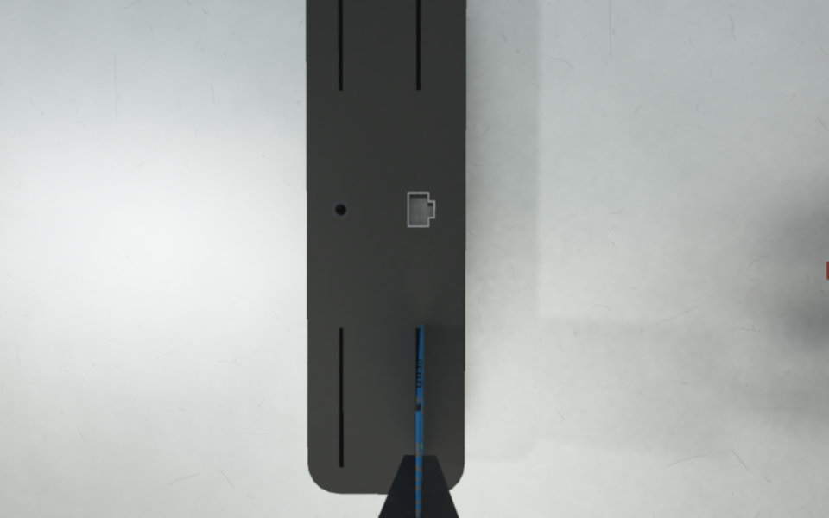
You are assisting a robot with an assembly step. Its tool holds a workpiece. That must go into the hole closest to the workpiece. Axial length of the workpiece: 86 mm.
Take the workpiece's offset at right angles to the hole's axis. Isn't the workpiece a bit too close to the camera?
Yes

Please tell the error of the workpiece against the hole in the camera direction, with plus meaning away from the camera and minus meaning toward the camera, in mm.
-2 mm

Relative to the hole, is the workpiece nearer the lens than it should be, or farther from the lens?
Nearer

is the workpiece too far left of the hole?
no

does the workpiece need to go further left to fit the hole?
yes
